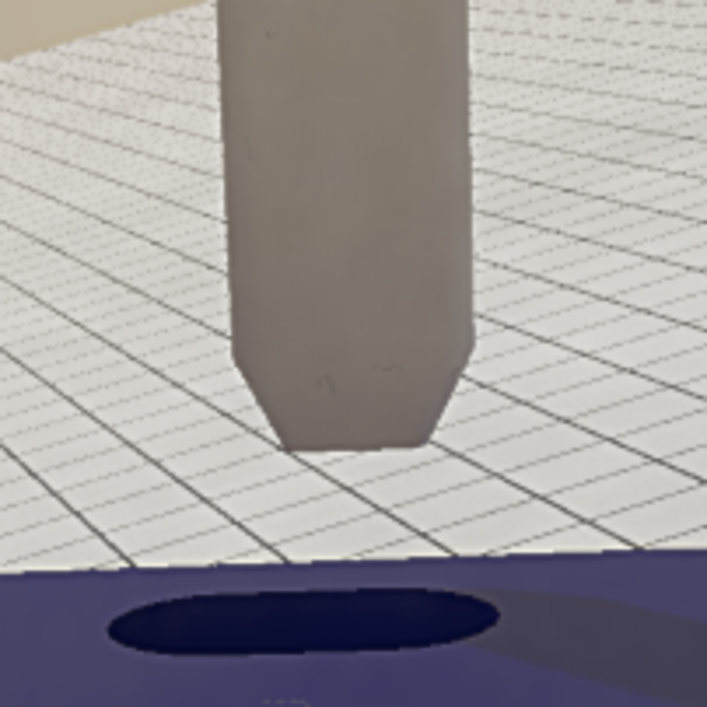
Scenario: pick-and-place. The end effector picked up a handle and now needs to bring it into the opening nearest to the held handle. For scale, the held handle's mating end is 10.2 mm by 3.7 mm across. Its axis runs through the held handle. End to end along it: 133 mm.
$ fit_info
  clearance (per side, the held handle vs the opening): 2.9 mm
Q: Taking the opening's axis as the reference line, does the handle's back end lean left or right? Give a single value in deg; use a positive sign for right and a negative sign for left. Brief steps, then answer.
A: Leading end at (355, 445)
10 mm back along its center line: (347, 209)
If it were straight, that would be at (347, 209)
The difference has a component of 0.0 px right
At about 24.3 px/mm, that's 0.0 / 24.3 = 0.0 mm
Its back end leans asin(0.0 / 10) = 0° that way
Answer: 0

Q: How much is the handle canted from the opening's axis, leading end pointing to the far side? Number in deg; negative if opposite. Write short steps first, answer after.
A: If it were straight, the handle would be seen about 78° from end-on
It's seen about 78° from end-on
Its back end leans 78 - 78 = 0°
Answer: 0

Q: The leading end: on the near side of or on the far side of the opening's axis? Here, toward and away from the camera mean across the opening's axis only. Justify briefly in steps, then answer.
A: Leading end at (355, 445), opening at (301, 621)
Gap along the axis ≈ 5.7 mm
Pushed straight in, it lands at (360, 576)
Its miss has a component of 42.4 px to the far side
Scale that way ≈ 6.24 px/mm
Offset = 42.4 / 6.24 = 6.8 mm
Answer: far side

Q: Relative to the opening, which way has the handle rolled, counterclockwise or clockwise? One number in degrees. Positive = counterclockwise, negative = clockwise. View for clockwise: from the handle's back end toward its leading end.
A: -3
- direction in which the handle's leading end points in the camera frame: [0.07, 0.95, 0.30]
